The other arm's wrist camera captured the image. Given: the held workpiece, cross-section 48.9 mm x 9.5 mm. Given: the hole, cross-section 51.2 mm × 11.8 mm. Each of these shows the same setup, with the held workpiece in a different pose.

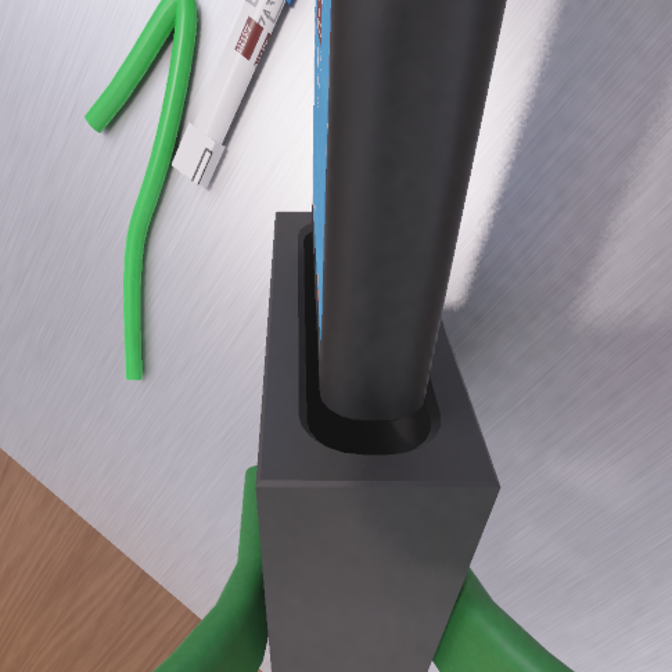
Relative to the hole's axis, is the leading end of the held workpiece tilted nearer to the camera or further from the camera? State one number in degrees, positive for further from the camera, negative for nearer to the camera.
0

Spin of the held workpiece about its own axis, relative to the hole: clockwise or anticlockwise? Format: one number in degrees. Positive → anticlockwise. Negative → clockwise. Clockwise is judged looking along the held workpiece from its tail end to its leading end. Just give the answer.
0

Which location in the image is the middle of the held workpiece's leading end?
(355, 292)

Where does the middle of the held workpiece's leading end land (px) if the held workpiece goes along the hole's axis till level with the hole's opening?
(354, 305)

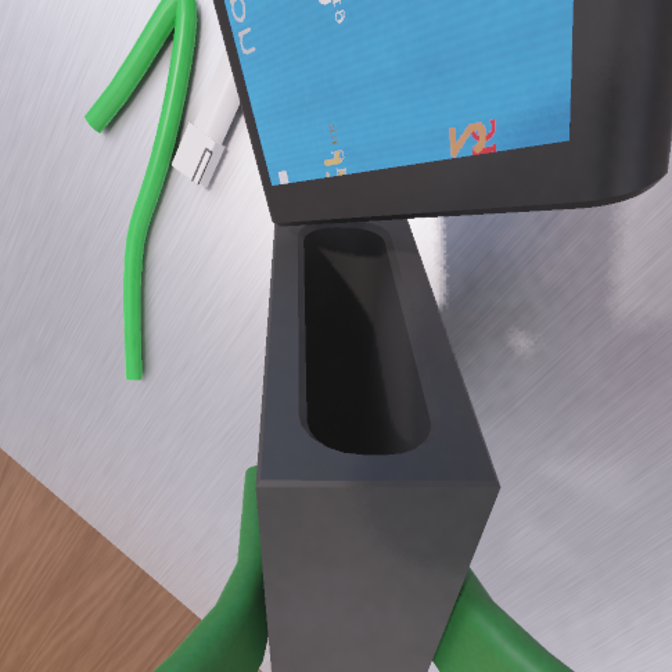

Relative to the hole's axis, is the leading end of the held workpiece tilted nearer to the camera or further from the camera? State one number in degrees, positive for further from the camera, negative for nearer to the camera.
-9

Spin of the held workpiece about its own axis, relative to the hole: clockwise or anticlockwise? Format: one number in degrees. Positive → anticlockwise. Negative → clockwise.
41

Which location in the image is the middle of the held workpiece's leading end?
(420, 207)

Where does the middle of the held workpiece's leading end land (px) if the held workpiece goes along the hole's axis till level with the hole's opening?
(407, 290)

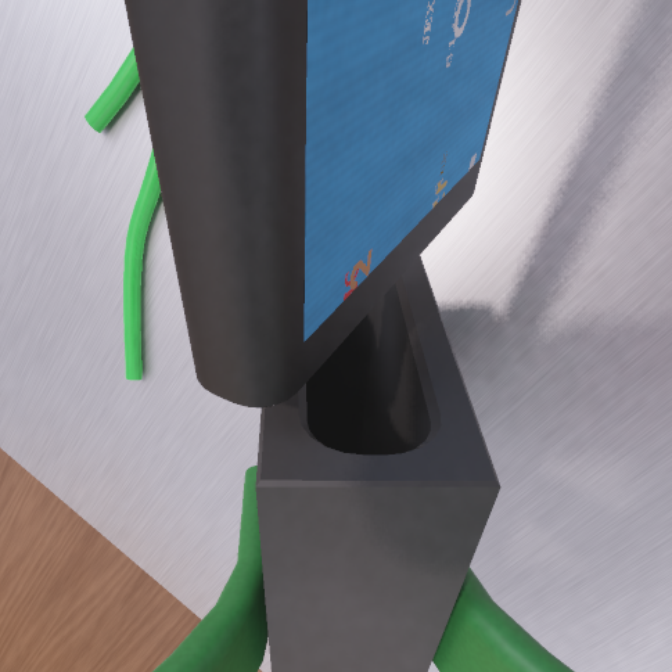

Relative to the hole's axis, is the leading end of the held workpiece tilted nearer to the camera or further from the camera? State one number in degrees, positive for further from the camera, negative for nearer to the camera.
6

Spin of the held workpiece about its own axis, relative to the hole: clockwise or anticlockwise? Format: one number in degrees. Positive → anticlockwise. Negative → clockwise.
-31

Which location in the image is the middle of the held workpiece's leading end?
(359, 268)

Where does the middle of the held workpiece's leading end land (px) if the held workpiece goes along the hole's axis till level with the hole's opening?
(355, 323)

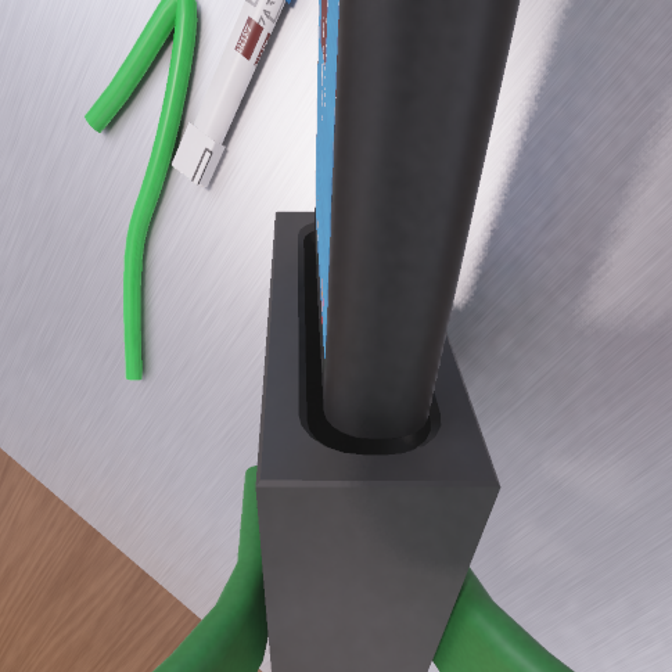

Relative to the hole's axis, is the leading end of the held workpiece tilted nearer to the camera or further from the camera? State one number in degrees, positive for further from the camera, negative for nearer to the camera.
0

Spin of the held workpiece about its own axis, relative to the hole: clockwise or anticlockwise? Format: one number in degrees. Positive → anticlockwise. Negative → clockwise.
0

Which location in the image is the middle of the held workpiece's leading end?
(358, 306)

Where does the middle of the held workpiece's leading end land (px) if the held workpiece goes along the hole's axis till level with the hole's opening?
(358, 310)

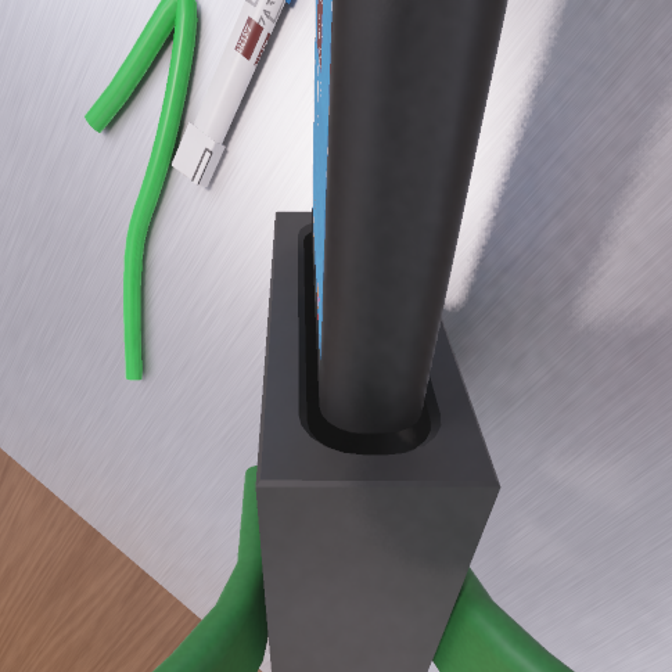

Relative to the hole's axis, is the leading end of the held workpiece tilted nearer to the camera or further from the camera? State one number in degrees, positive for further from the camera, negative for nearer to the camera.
0

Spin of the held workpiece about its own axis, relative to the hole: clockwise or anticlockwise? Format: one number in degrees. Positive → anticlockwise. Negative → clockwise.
0

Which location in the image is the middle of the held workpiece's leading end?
(354, 304)

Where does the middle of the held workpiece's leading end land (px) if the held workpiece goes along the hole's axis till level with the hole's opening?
(354, 305)

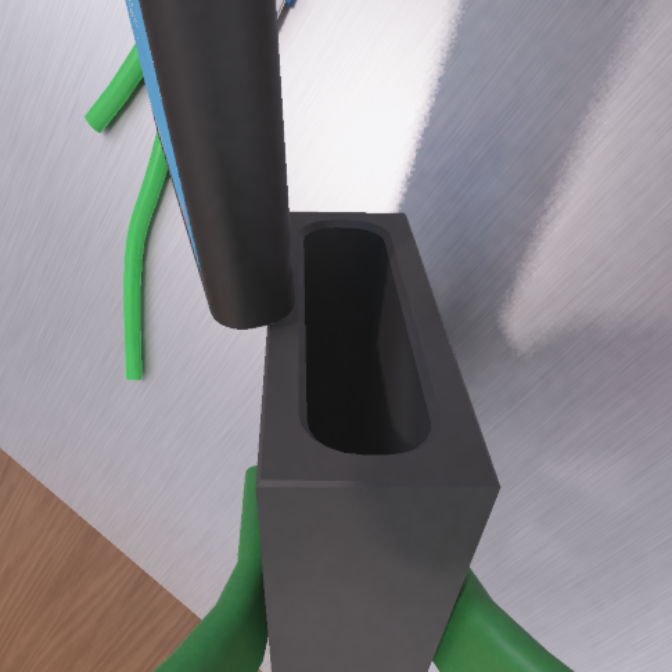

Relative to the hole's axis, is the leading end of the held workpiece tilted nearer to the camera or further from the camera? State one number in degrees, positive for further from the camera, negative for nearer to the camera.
11

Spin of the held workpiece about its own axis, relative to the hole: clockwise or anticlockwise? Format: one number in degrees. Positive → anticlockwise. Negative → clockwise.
15

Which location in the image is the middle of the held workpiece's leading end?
(217, 208)

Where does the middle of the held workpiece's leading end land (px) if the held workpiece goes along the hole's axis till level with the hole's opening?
(221, 248)

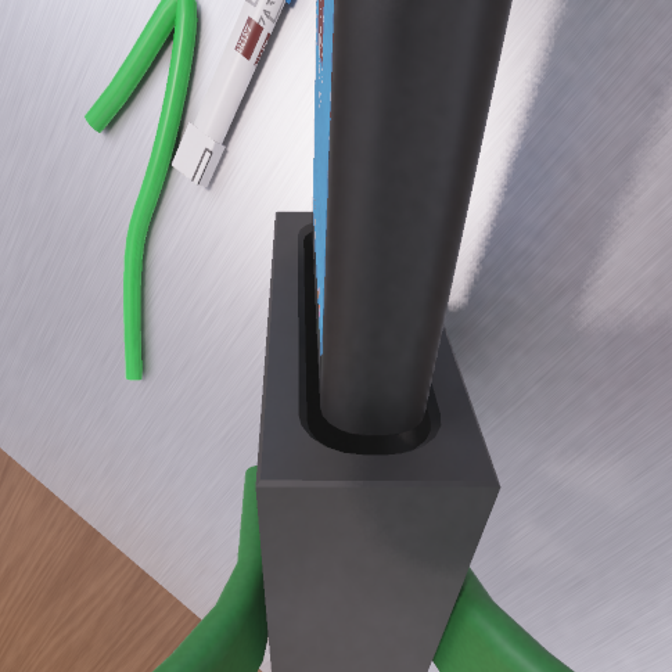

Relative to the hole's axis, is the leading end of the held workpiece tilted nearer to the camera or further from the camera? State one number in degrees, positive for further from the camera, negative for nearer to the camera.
-1

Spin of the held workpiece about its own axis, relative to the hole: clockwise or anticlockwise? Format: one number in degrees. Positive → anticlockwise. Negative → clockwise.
0

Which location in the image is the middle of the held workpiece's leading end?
(355, 305)

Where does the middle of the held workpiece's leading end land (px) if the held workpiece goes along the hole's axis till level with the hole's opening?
(355, 309)

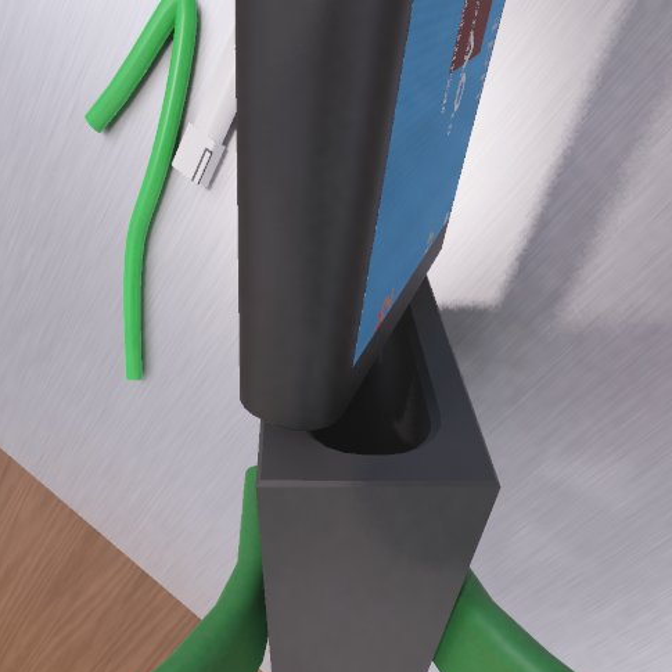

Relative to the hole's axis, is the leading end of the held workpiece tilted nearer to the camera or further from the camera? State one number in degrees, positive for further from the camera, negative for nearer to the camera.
-1

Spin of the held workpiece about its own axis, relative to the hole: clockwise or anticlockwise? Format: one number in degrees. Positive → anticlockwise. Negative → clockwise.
-23

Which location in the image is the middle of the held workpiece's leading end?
(361, 308)

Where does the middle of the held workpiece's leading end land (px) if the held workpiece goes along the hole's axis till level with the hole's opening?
(361, 317)
